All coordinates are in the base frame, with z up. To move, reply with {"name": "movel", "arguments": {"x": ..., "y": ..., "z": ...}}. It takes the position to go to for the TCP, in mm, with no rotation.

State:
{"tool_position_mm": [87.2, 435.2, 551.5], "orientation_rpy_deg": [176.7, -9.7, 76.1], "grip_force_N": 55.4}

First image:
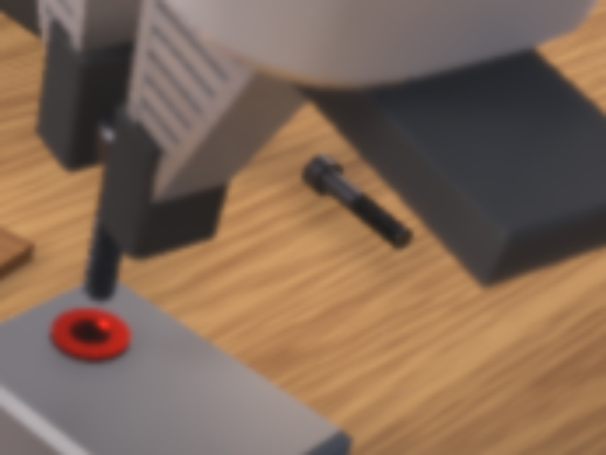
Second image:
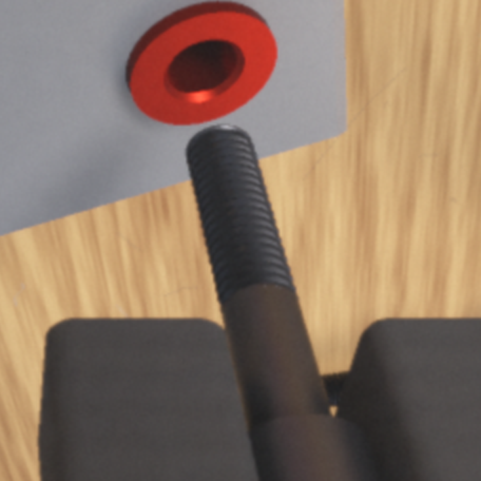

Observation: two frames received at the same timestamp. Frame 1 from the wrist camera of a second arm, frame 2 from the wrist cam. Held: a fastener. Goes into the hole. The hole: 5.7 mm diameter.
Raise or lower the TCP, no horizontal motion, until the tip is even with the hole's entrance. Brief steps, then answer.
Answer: Now at [87.2, 435.2, 551.5]
Move by [0.0, 0.0, -9.0]
x: 87.2 + 0.0 = 87.2
y: 435.2 + 0.0 = 435.2
z: 551.5 - 9.0 = 542.5
So: {"name": "movel", "arguments": {"x": 87.2, "y": 435.2, "z": 542.5}}
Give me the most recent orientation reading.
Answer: [176.7, -9.7, 76.1]
